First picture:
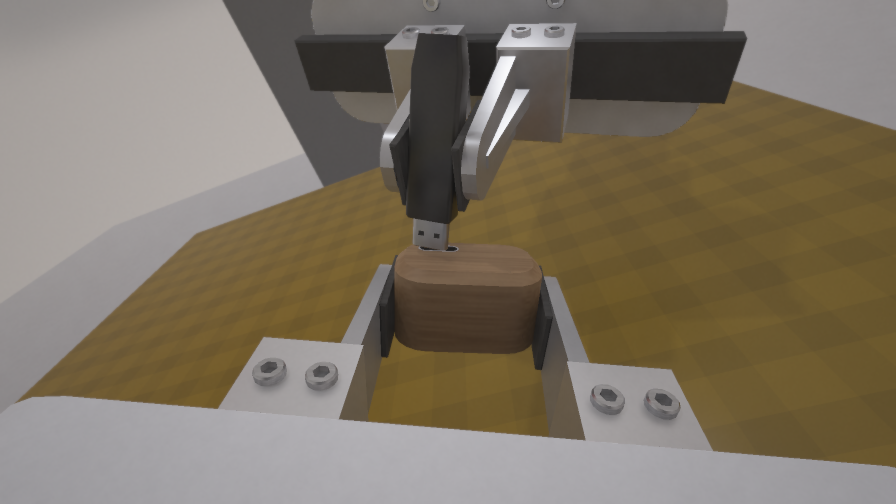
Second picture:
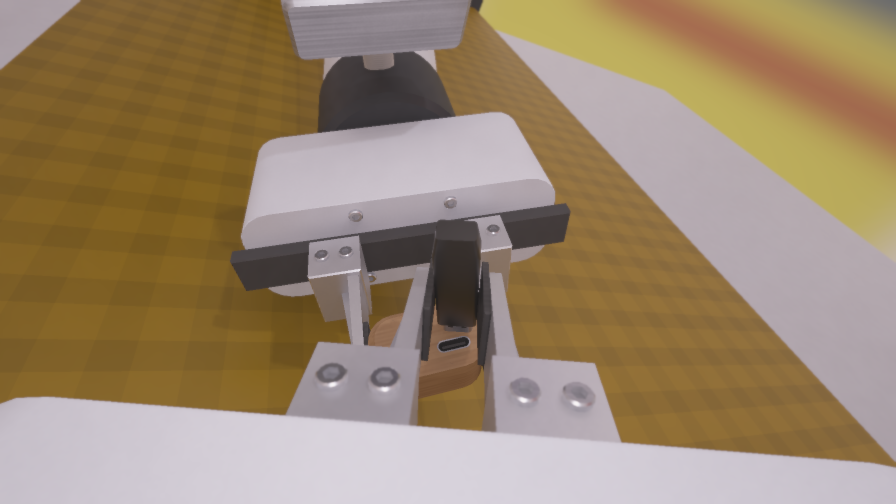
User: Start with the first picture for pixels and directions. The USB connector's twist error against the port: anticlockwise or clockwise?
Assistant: The twist error is clockwise.
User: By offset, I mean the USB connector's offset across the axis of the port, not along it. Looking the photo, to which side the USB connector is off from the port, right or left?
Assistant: Left
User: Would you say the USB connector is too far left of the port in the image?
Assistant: Yes
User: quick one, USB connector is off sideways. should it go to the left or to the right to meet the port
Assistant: to the right
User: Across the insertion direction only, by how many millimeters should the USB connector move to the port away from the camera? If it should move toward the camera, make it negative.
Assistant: +3.6 mm
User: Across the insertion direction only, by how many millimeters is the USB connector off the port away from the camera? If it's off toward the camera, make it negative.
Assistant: -3.6 mm
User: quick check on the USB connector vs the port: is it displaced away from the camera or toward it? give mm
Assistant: toward the camera, 3.6 mm
